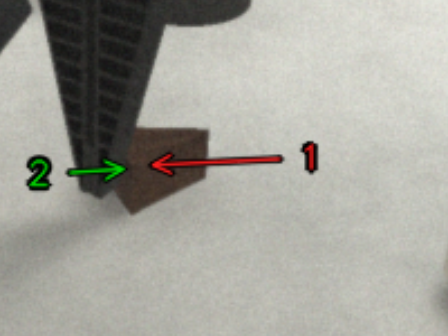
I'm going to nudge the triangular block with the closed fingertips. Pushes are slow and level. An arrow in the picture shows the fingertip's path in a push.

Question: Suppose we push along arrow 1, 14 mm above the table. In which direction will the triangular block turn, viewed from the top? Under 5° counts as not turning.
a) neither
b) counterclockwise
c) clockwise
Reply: b
